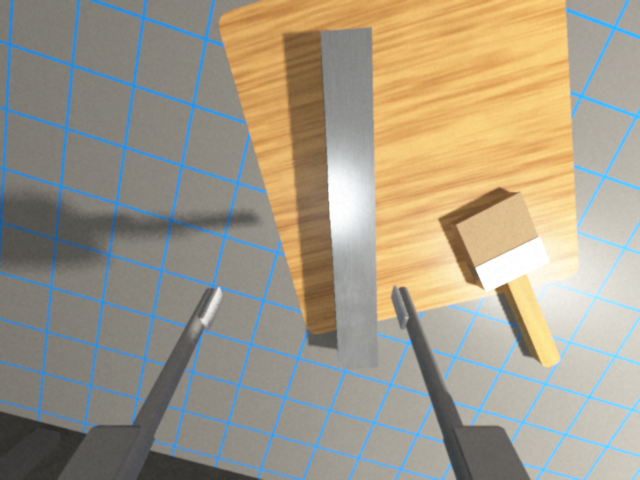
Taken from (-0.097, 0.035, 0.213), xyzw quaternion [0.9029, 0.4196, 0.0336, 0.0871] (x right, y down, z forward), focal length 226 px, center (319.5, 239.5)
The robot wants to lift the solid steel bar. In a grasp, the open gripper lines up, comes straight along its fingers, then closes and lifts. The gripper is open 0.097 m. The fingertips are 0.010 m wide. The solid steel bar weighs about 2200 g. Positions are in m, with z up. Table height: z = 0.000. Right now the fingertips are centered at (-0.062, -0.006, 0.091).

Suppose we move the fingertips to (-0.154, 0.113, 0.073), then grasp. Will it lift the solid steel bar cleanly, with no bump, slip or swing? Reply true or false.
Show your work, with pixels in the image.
Open fingertips: (273, 17) and (458, 12)
Their height above the table: 0.073 m
Way in: clear.
Between the pads: nothing. They close 0.048 m short of it.
Answer: false

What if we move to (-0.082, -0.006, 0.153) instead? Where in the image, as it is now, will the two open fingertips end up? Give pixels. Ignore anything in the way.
(84, 331) and (415, 329)

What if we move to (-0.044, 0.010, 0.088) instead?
(264, 296) and (430, 295)
